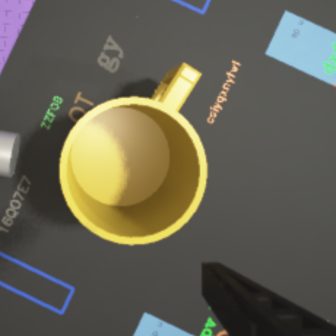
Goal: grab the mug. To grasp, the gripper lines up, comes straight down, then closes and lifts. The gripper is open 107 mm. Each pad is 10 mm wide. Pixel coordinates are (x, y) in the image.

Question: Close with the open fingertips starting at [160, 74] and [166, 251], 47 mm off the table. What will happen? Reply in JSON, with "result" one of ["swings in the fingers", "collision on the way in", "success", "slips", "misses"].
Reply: {"result": "success"}
